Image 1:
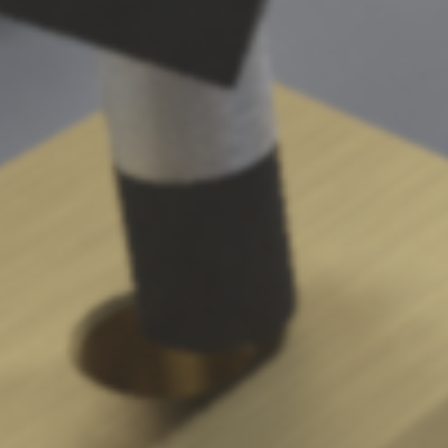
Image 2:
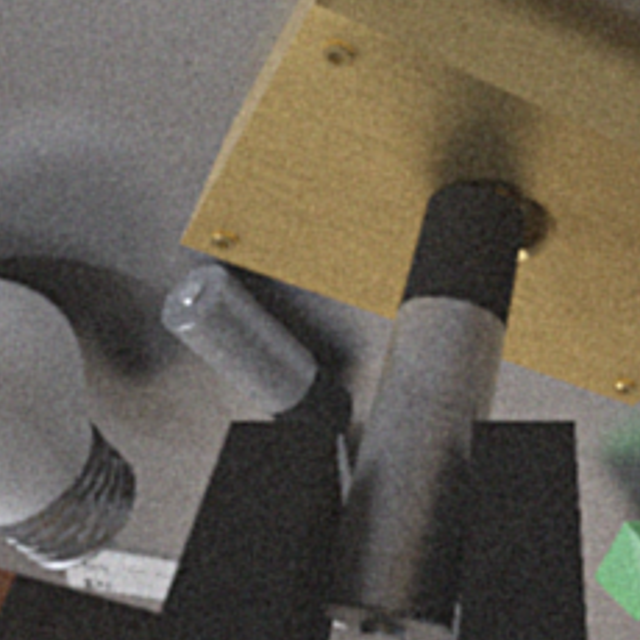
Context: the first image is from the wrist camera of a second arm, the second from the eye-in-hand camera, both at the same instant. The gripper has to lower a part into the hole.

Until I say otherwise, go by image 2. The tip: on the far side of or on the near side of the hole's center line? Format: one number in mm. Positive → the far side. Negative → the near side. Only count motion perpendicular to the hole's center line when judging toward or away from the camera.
-4

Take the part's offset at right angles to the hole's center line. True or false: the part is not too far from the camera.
True

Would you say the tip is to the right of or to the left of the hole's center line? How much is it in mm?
left, 4 mm

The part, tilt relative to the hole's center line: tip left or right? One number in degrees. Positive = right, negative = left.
5

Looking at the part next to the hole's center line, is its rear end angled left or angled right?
left

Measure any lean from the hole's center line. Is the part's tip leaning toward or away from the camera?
It's leaning toward the camera.

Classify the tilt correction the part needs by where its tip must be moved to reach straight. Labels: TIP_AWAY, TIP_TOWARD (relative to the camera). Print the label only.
TIP_AWAY
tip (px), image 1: (219, 314)
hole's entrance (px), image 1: (162, 340)
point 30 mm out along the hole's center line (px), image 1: (141, 44)
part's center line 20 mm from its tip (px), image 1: (189, 110)
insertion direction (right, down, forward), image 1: [0.00, 0.83, 0.56]
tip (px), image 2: (476, 212)
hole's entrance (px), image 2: (500, 226)
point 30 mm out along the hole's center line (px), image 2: (479, 430)
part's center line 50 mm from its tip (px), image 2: (384, 625)
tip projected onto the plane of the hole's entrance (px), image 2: (477, 206)
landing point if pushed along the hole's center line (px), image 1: (219, 324)
